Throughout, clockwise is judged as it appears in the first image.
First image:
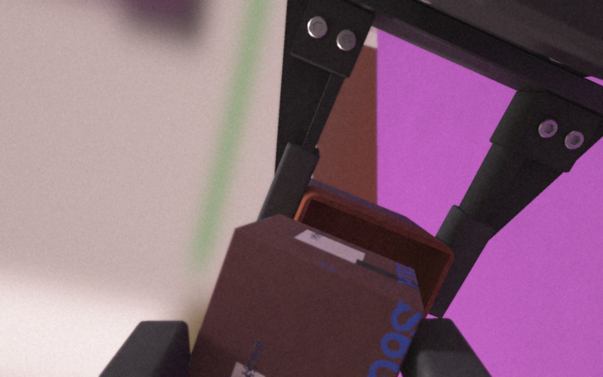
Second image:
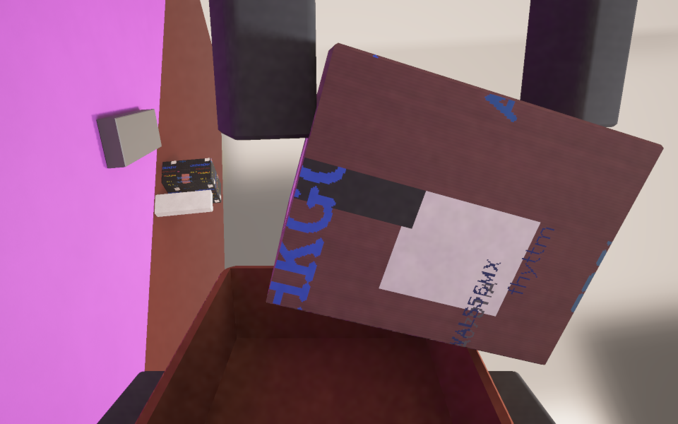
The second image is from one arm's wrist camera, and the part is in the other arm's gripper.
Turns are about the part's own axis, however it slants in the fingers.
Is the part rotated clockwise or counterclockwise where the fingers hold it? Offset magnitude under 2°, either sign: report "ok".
Clockwise

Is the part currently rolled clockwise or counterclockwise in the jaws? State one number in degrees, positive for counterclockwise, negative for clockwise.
-21
